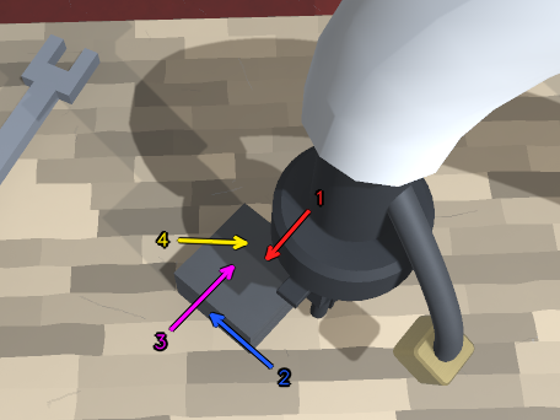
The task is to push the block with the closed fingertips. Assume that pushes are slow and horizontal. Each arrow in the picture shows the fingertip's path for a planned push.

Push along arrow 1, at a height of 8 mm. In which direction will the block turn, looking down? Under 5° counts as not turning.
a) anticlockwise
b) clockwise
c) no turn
c
